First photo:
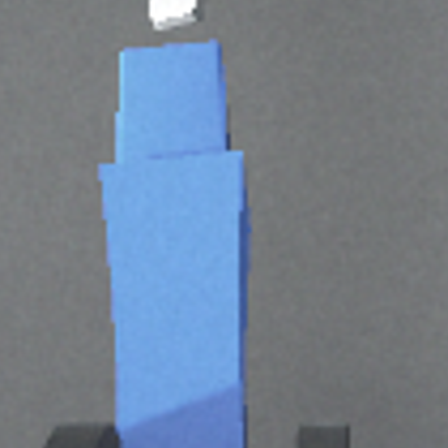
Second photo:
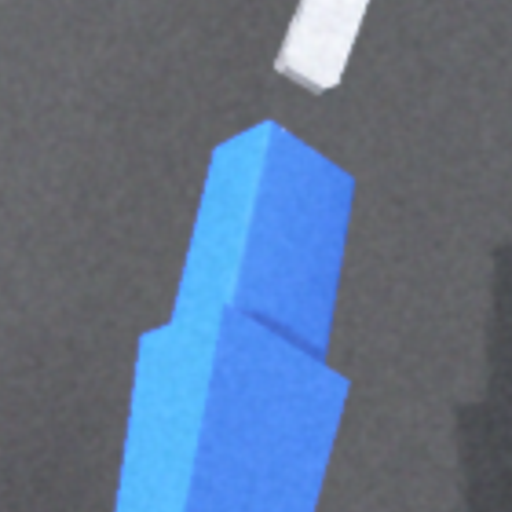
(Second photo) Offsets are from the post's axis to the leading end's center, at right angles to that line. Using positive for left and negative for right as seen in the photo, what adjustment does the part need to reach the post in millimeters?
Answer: +1.2 mm
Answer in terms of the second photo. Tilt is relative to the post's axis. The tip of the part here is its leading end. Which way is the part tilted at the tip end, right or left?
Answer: Left
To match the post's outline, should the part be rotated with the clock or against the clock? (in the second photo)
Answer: against
